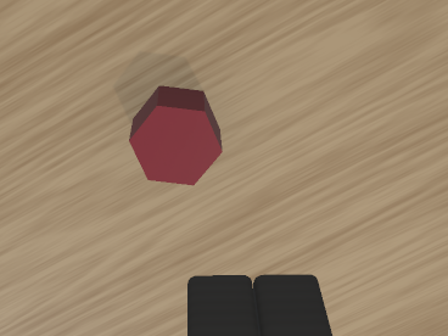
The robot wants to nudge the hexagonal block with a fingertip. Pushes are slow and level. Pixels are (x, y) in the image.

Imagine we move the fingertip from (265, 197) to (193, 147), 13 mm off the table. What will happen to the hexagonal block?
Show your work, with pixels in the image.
In the image, it goes mostly left.
The center of mass is at (176, 134).
The push's line passes through the center of mass.
Pushing left, through the center of mass, slides it with almost no turn.
Answer: It slides along with almost no turn.
